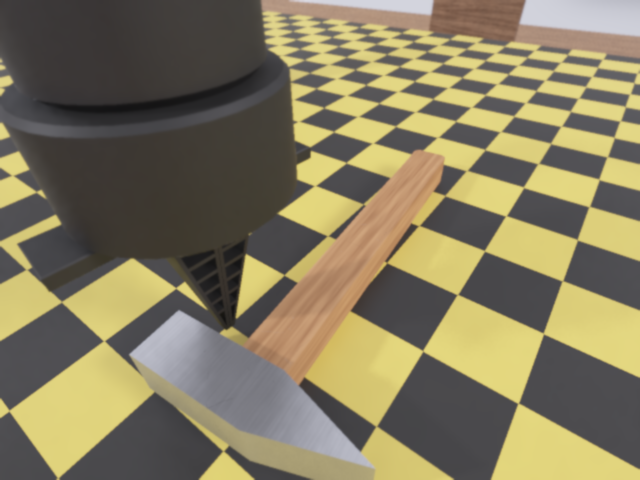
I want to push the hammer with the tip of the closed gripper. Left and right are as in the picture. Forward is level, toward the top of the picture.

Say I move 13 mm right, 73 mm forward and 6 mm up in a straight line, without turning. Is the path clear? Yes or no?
Yes
